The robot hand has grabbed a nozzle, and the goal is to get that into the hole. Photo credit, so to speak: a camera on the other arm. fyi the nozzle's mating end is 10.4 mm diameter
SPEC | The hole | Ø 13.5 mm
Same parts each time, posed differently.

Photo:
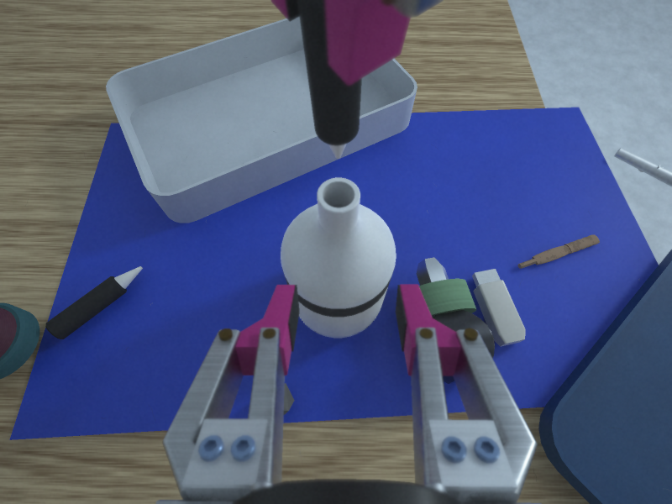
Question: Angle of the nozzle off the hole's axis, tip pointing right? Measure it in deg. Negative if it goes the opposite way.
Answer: +1.4

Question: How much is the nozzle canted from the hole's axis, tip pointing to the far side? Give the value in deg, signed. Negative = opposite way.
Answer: +9.7

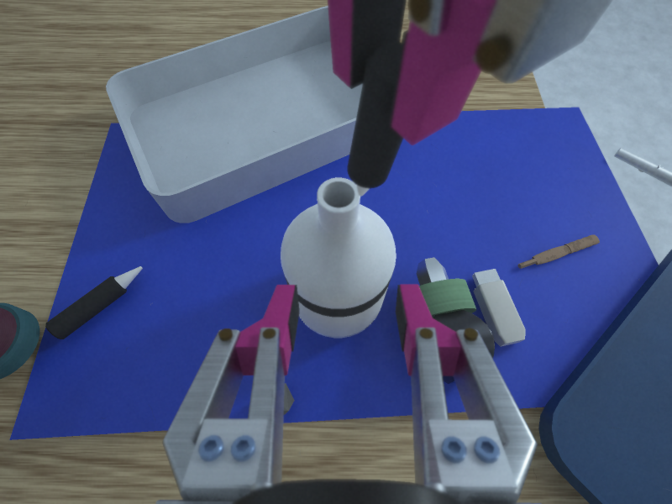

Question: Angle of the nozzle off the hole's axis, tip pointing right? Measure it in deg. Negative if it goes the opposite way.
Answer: -4.8

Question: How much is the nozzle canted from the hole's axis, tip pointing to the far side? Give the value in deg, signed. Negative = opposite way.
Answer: +8.4
